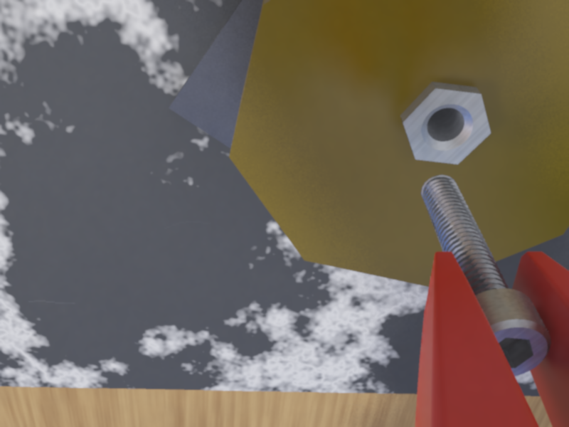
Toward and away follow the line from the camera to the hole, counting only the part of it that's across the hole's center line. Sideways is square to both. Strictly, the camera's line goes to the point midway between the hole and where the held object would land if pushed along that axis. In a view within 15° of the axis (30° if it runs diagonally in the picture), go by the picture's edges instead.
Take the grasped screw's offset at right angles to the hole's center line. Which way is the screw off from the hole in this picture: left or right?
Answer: left
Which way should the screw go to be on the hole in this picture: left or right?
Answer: right
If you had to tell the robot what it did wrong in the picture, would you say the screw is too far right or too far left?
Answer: I'd say it's too far left.
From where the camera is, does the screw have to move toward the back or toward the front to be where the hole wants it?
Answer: front
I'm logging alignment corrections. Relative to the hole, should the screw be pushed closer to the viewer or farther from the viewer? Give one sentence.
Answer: It should be pushed closer to the viewer.
